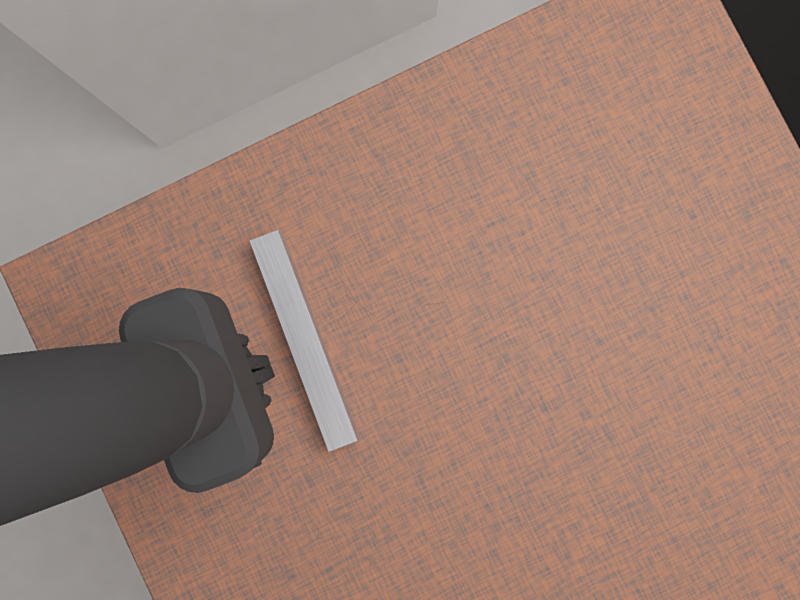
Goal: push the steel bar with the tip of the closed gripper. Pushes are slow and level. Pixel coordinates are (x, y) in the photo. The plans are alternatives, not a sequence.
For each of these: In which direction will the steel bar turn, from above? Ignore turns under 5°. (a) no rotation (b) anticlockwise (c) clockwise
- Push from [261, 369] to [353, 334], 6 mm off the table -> b
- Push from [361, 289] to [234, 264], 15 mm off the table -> b
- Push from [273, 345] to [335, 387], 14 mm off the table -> b
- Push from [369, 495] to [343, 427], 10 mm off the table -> a
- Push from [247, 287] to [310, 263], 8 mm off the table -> c
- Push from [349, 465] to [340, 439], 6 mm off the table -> a
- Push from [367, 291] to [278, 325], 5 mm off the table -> b
